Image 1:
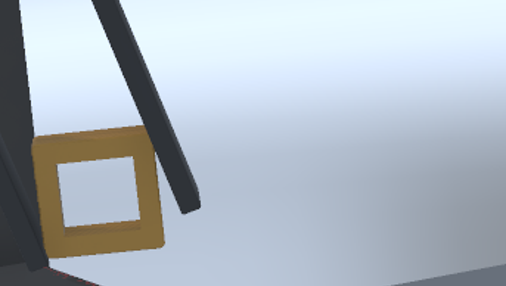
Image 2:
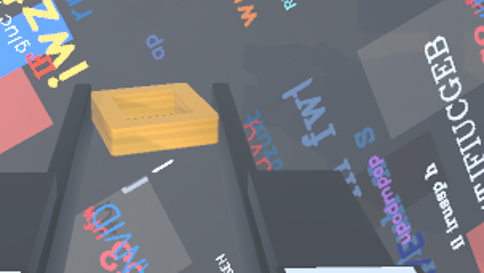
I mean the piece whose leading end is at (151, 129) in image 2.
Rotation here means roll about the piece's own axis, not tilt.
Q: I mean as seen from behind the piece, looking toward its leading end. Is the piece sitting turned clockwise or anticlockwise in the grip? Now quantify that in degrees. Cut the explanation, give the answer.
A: 16° anticlockwise

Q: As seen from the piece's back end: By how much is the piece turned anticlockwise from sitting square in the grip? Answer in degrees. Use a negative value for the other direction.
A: +16
